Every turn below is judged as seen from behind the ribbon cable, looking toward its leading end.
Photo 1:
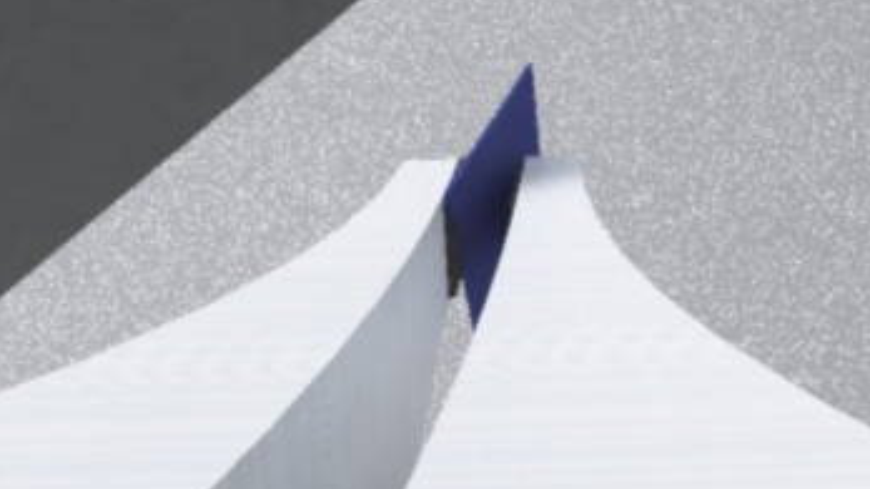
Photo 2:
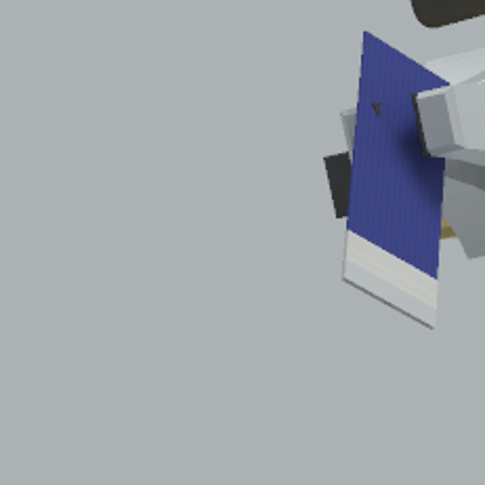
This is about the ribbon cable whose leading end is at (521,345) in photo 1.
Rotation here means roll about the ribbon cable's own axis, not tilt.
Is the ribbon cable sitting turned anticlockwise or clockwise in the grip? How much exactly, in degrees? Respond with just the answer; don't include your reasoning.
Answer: Clockwise, 27.5°

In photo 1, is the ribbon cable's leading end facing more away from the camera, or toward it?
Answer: Away
